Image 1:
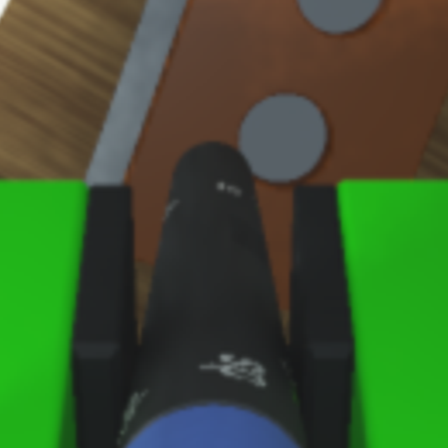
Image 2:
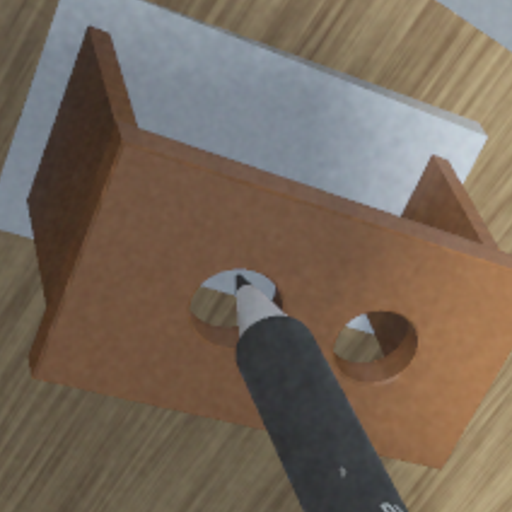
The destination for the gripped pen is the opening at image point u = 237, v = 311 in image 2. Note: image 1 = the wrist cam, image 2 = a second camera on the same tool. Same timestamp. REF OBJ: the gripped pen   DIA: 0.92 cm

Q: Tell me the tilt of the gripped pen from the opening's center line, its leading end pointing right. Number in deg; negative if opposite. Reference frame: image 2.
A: -4
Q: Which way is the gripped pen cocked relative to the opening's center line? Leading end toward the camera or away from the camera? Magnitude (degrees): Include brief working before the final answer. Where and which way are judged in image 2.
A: If it were straight, the gripped pen would be seen about 34° from end-on
It's seen about 30° from end-on
Its back end leans 34 - 30 = 4° toward the camera, so its leading end points away from the camera
Answer: away, 4°
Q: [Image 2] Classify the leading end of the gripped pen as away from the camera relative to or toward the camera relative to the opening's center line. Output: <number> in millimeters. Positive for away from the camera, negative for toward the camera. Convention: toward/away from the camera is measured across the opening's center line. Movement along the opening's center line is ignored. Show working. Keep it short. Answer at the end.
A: Leading end at (238, 277), opening at (237, 311)
Gap along the axis ≈ 7.8 mm
Pushed straight in, it lands at (227, 243)
Its miss has a component of 67.8 px toward the camera
Scale that way ≈ 6.76 px/mm
Offset = 67.8 / 6.76 = 10.0 mm
Answer: -10.0
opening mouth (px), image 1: (285, 141)
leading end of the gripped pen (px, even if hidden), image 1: (212, 163)
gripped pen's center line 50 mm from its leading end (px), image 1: (212, 225)
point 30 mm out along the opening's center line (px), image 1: (321, 180)
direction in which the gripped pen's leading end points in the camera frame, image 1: [0.00, -0.22, 0.97]
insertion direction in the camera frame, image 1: [-0.09, -0.26, 0.96]
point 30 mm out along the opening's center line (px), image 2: (285, 455)
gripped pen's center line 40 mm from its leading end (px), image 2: (329, 460)
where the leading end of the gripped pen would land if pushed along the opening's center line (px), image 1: (207, 154)
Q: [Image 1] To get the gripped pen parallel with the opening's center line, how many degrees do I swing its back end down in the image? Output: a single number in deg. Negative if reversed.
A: +2
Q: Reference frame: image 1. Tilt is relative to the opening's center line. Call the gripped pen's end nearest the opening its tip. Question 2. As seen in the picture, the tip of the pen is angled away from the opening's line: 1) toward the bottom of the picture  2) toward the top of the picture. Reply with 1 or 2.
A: 1
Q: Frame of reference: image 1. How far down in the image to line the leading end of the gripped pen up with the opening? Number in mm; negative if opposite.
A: -1.5
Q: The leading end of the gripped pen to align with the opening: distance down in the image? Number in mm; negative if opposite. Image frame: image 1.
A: -1.5
